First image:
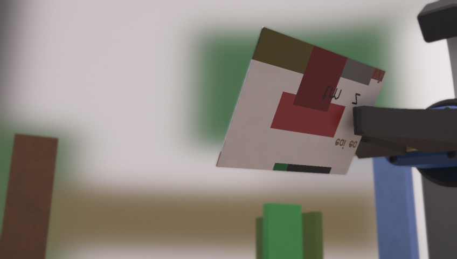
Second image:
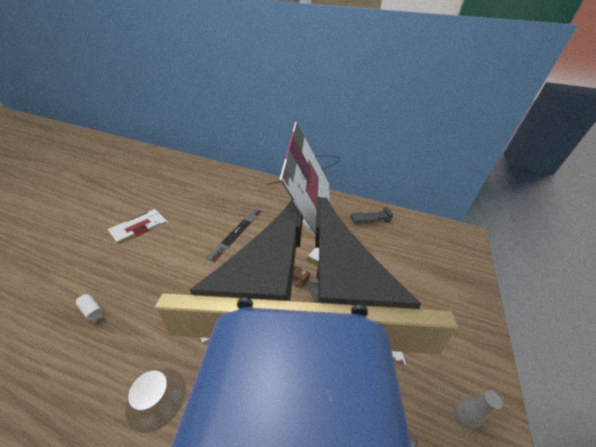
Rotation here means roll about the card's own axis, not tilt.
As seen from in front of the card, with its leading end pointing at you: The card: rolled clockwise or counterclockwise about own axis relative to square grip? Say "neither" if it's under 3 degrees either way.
Clockwise
